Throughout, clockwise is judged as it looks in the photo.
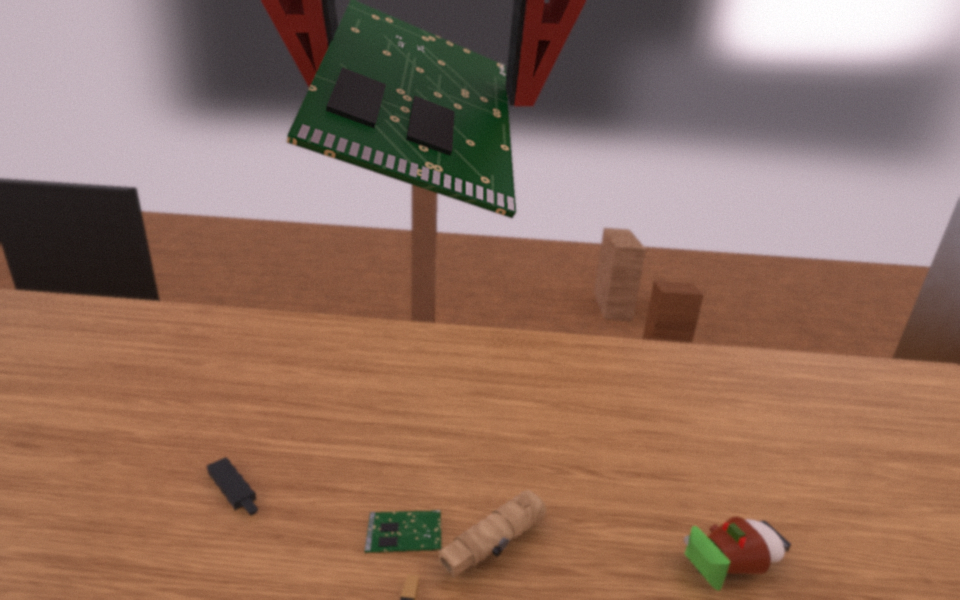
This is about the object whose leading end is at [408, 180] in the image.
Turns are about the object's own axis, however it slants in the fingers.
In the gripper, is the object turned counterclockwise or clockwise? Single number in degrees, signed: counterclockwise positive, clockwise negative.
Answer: -19
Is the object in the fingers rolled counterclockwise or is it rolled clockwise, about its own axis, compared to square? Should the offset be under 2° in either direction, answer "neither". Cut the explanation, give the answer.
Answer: clockwise
